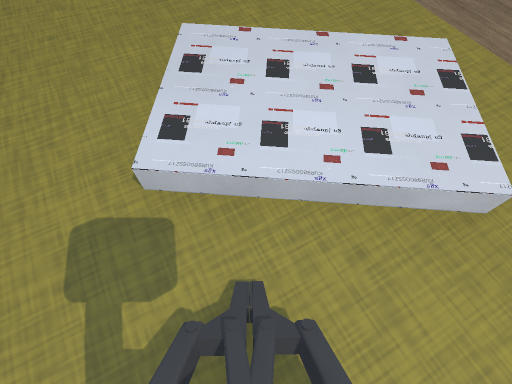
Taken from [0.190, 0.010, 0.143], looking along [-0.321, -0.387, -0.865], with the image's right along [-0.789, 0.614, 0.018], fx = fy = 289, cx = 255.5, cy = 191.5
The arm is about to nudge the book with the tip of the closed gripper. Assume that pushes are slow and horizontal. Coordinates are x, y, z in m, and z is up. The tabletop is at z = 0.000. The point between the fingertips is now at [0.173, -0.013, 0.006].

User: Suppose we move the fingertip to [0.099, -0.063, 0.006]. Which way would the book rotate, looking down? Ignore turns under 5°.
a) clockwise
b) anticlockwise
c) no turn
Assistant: c

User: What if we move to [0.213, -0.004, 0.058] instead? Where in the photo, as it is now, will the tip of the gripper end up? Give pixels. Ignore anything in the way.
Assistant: [140, 374]
